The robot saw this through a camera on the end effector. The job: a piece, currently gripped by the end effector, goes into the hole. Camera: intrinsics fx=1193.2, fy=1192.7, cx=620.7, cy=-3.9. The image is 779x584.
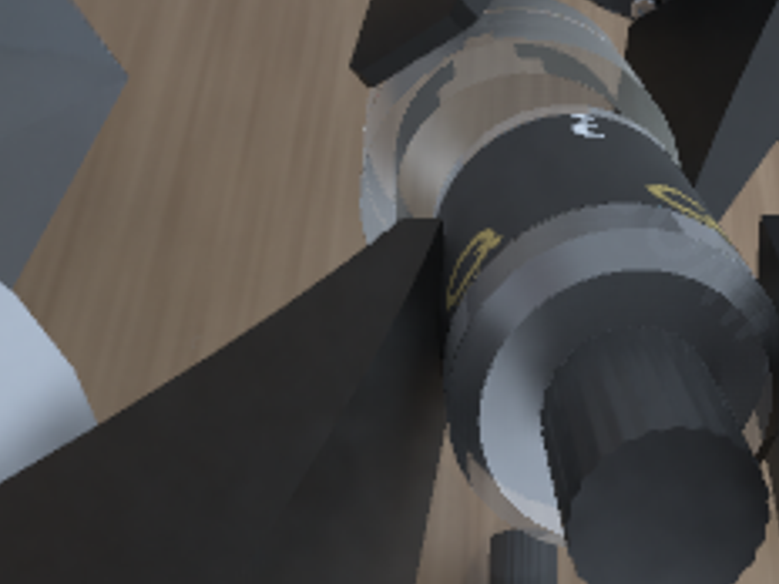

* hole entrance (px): [524, 195]
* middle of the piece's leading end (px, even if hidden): [560, 222]
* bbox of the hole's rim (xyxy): [395, 73, 648, 312]
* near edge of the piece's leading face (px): [529, 125]
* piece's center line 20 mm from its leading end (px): [596, 321]
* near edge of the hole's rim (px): [487, 79]
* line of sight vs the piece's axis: 23°

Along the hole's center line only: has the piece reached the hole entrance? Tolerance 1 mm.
no
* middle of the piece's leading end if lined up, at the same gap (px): [532, 224]
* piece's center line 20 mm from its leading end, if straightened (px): [595, 324]
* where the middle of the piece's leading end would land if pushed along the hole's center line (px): [550, 193]

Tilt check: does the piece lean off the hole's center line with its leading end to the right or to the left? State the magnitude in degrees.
0°

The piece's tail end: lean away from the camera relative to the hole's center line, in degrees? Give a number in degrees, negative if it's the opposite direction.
-1
